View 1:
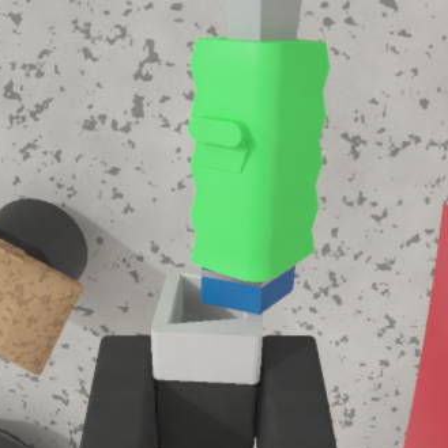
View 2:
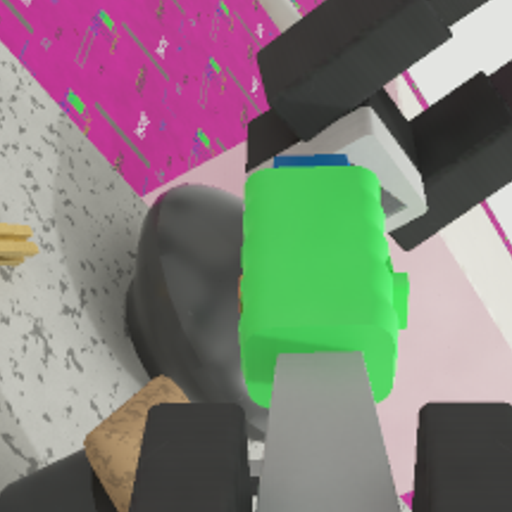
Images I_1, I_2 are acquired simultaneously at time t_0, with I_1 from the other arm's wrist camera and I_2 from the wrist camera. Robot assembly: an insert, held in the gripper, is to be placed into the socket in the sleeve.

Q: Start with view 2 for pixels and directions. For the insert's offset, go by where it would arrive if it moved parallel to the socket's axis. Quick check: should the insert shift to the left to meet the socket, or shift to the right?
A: It should shift to the right.

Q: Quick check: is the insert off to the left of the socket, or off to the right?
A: It's off to the left.

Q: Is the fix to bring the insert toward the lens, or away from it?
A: Away from the lens, 5.1 mm.

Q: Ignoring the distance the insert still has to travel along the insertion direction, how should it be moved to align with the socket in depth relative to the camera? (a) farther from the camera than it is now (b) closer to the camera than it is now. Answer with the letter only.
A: a

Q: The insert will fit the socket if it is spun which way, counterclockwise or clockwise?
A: counterclockwise

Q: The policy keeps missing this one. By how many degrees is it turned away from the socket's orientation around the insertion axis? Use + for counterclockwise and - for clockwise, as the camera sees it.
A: -32.6°
